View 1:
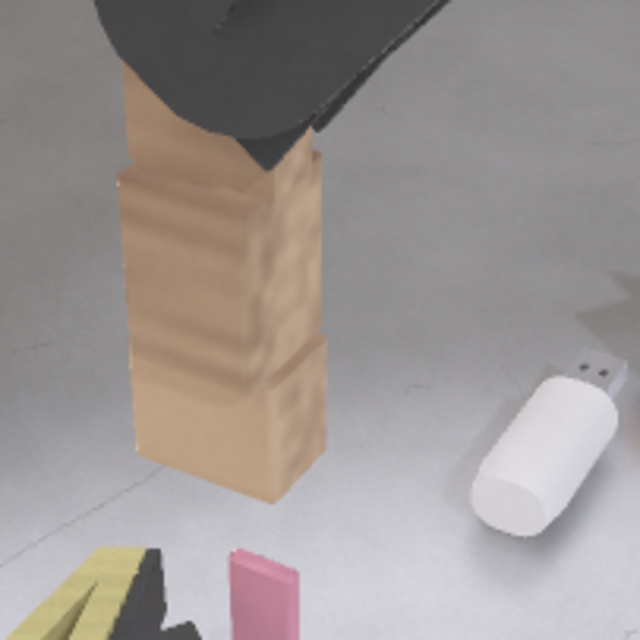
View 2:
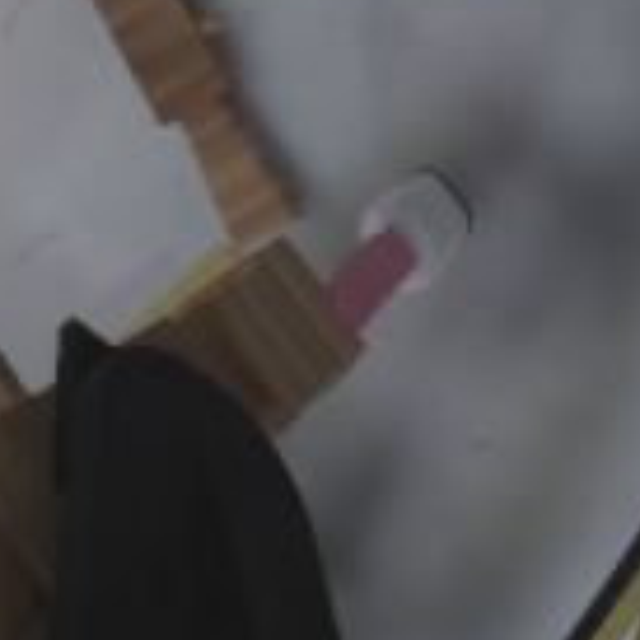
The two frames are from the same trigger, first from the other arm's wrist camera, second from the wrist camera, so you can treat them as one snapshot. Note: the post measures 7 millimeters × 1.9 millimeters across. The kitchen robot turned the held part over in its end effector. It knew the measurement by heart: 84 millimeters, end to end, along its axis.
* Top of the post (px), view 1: (263, 561)
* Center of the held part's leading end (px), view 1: (232, 453)
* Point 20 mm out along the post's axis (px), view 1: (257, 381)
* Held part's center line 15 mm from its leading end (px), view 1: (226, 309)
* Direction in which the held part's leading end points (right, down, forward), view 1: [-0.07, 0.84, 0.54]
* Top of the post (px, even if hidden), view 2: (334, 312)
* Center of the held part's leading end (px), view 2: (290, 315)
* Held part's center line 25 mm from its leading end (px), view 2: (205, 388)
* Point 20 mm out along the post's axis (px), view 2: (282, 363)
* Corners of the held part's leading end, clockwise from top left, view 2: (213, 283), (283, 232), (369, 347), (296, 396)
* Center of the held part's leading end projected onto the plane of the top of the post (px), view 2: (318, 290)
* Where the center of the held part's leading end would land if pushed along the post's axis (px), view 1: (236, 550)
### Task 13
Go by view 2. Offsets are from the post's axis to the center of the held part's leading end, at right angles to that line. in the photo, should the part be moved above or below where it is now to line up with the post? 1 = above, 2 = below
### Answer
2
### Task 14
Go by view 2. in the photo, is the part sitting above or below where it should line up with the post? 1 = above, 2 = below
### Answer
1
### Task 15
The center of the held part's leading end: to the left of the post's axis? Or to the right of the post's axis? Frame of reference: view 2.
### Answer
Left
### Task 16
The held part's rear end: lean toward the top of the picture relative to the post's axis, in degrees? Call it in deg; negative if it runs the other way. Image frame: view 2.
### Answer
-0.3
